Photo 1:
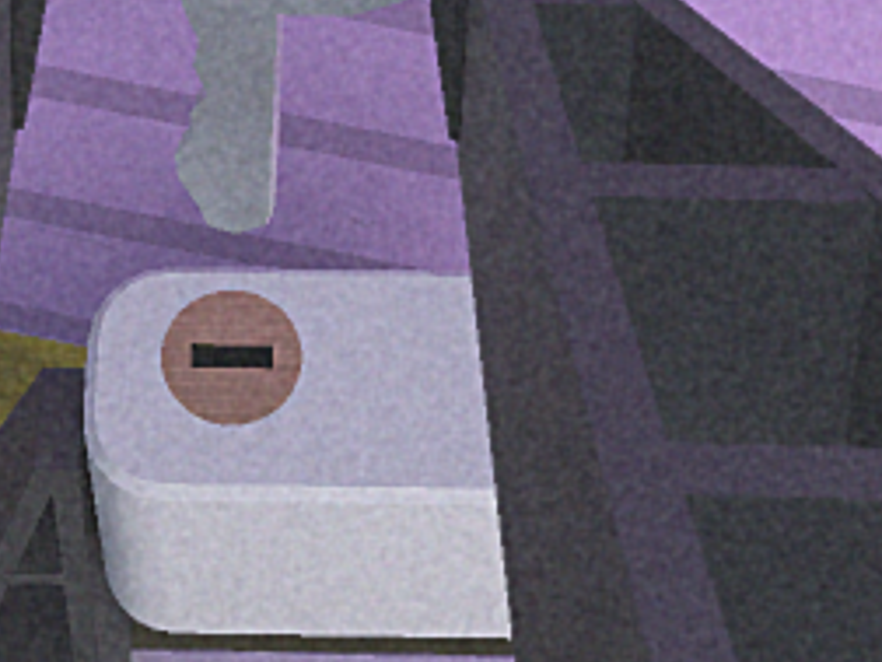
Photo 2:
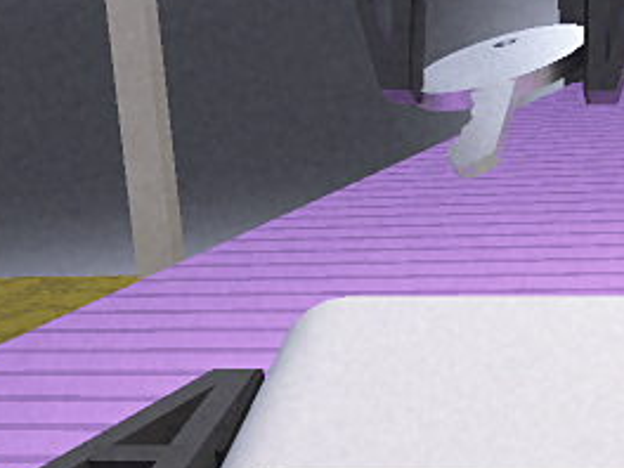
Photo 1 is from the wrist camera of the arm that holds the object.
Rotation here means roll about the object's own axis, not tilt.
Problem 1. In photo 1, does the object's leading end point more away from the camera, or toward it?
away
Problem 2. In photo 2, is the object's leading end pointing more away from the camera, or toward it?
toward
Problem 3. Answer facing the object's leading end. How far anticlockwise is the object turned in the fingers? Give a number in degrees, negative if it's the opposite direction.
15
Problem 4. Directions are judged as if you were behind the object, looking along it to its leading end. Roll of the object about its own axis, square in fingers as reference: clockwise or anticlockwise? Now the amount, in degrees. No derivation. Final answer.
clockwise, 15 deg
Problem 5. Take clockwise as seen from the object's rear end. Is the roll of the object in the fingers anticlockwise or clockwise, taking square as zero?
clockwise
